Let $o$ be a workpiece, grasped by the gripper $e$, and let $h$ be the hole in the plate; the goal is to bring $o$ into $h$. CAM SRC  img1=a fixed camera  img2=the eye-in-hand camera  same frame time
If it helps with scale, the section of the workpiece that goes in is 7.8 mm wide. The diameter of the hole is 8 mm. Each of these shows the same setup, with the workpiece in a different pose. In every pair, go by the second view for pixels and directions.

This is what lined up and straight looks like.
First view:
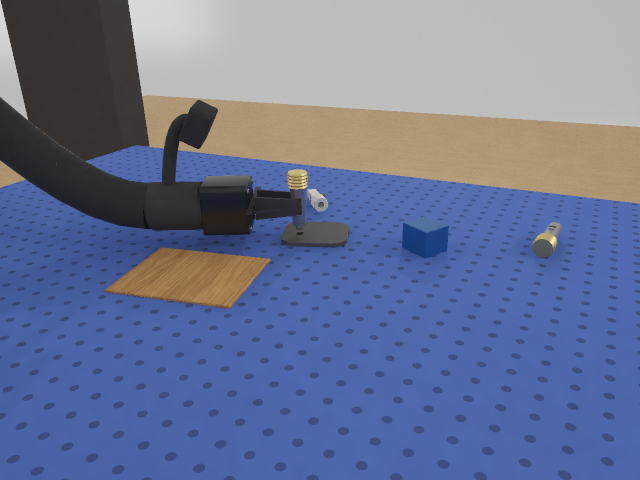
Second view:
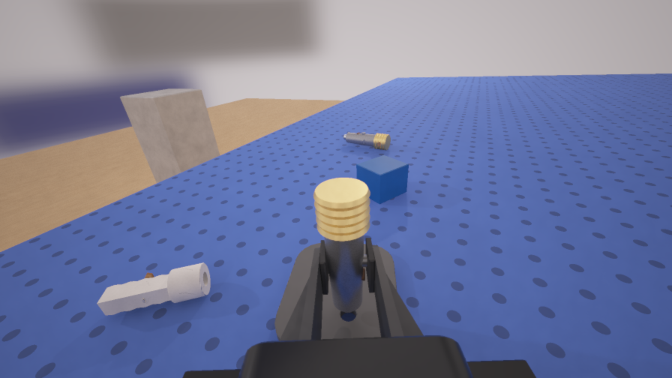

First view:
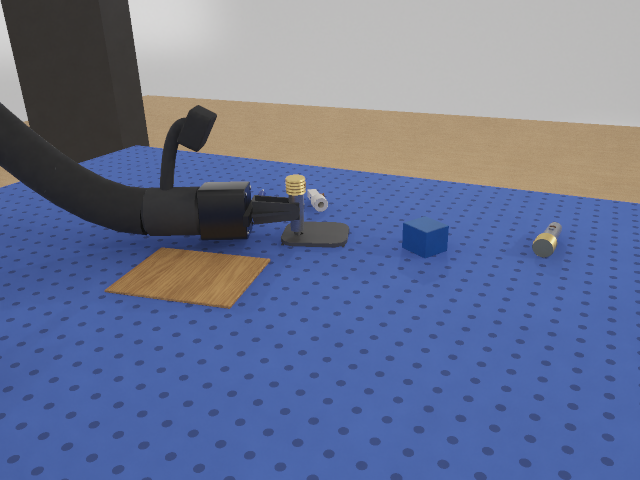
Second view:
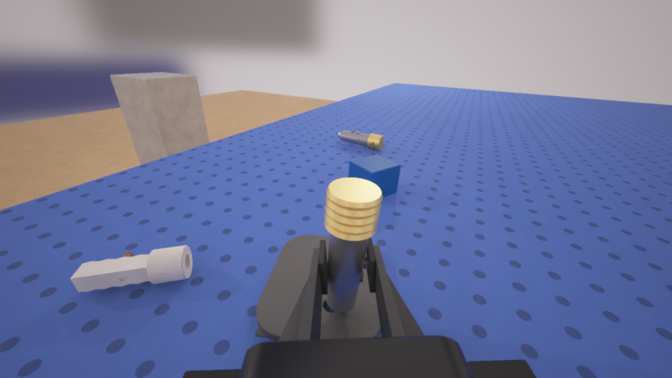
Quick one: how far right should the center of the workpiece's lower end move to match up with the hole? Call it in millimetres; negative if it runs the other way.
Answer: -4
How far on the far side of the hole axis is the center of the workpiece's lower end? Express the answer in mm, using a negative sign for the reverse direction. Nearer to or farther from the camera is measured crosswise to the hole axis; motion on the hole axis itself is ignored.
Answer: -2
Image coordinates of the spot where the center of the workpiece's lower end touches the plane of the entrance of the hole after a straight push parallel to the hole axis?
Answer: (339, 308)
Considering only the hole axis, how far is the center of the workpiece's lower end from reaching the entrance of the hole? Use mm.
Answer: 1 mm

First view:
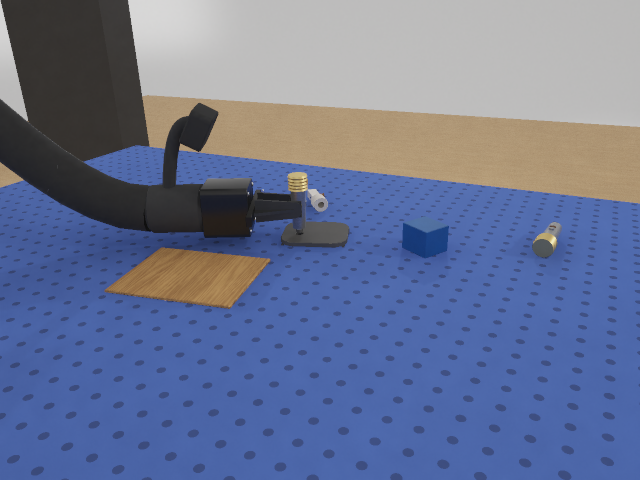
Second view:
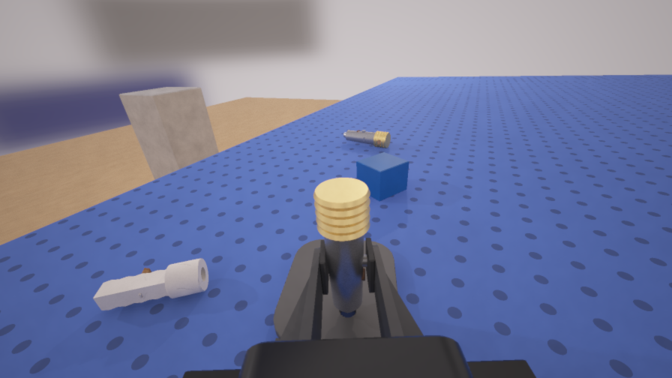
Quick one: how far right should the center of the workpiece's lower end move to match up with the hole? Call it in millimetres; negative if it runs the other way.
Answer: 0
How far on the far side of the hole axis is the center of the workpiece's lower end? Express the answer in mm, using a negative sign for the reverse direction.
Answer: 0
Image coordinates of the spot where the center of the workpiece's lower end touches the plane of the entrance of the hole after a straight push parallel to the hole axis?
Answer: (348, 309)
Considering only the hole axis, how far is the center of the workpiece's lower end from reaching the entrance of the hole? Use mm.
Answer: 2 mm

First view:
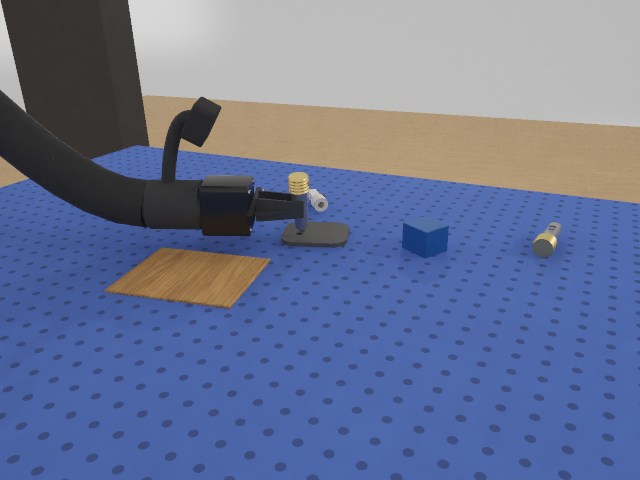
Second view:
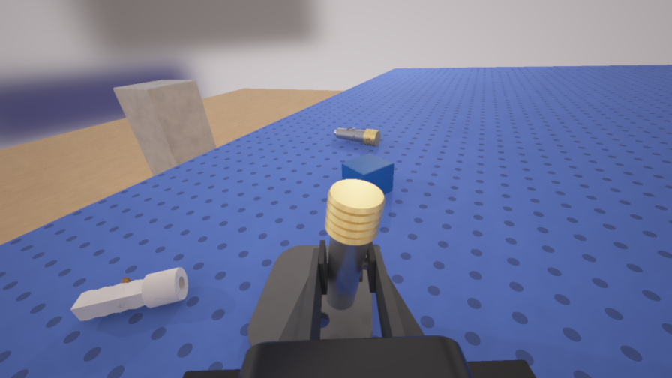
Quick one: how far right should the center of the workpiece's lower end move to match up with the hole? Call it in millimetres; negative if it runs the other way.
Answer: -9
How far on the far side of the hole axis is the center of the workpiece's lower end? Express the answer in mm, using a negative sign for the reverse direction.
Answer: +2
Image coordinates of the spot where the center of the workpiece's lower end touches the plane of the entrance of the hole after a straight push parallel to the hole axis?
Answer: (339, 312)
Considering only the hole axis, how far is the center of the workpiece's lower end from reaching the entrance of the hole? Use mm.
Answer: 7 mm

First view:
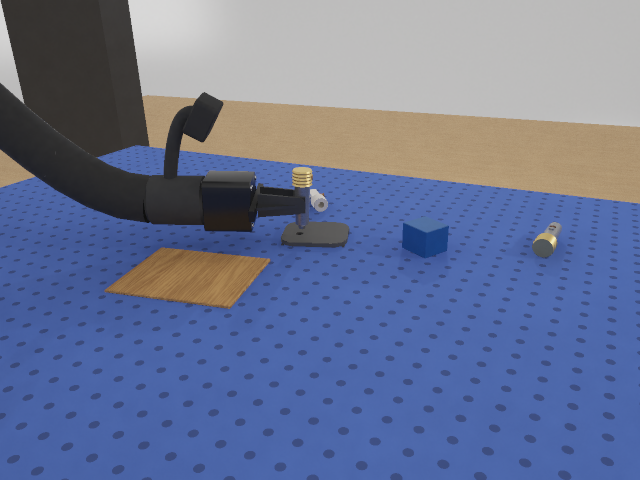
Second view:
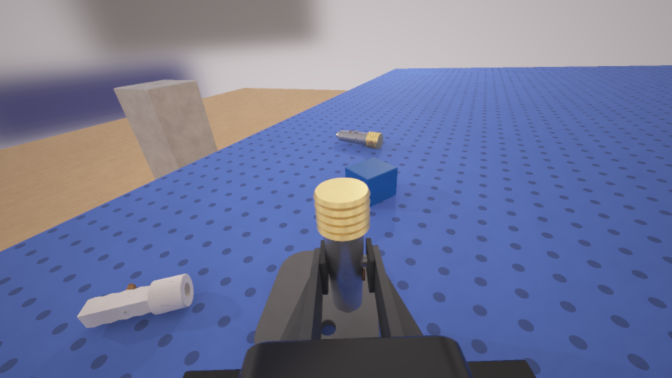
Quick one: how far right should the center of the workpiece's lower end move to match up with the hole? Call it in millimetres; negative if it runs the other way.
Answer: -11
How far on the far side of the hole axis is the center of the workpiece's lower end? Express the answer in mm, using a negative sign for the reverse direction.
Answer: +3
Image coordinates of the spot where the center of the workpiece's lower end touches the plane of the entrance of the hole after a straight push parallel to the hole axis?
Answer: (348, 319)
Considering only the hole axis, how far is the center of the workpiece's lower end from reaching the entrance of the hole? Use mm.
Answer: 10 mm
